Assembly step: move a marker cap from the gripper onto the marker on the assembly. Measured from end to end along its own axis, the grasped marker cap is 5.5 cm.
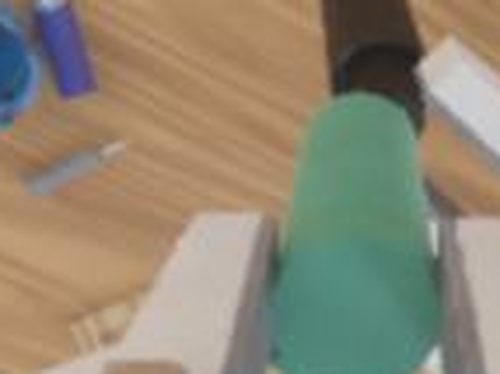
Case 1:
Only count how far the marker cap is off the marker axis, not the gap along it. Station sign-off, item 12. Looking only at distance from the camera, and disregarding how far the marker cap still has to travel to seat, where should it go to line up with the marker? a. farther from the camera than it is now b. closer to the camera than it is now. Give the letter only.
a
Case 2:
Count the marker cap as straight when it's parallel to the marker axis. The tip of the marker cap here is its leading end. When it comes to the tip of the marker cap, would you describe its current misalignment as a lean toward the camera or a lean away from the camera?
Away
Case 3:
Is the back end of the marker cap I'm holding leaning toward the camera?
Yes.
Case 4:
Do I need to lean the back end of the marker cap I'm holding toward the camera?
No.
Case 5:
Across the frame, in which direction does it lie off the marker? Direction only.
left
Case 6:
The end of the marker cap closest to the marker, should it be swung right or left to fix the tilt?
It should be swung left.
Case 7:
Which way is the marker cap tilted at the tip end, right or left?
Right
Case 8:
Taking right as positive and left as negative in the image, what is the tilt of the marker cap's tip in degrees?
3°
